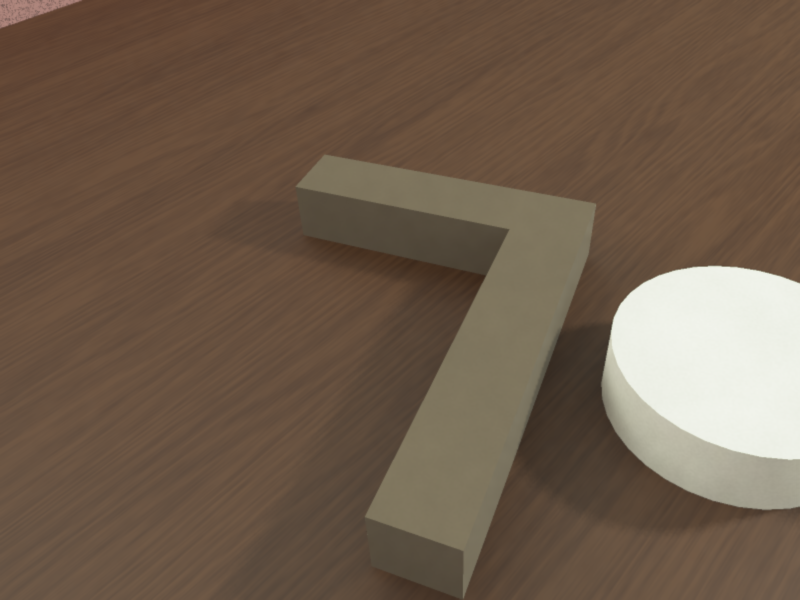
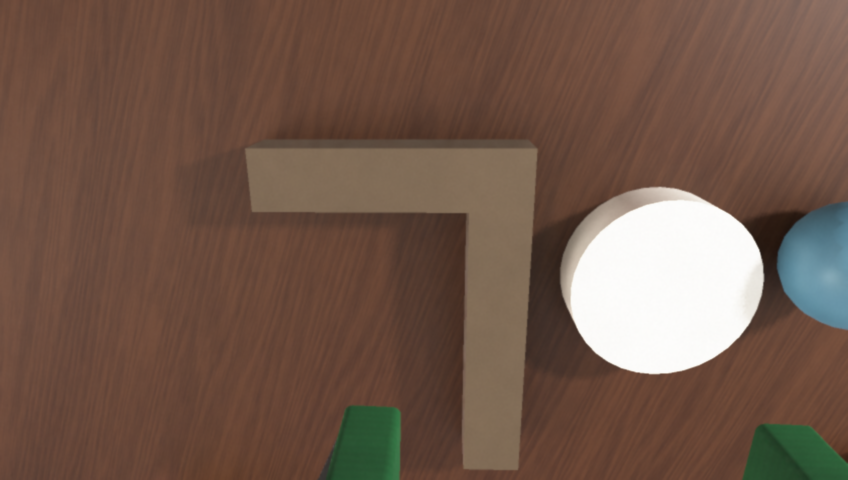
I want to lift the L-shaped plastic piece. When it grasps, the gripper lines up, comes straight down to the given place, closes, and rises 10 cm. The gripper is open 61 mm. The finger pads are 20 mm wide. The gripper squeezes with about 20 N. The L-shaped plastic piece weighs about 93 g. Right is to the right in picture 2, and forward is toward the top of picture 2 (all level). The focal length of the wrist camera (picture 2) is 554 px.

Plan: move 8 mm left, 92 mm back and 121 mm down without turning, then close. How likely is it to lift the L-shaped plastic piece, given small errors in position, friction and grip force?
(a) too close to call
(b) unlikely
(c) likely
c

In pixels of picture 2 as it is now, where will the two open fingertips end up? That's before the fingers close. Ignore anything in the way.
[405, 439] and [544, 446]

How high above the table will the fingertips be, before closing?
9 mm

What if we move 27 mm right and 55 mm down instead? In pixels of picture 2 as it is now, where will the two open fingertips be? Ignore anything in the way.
[513, 322] and [738, 331]
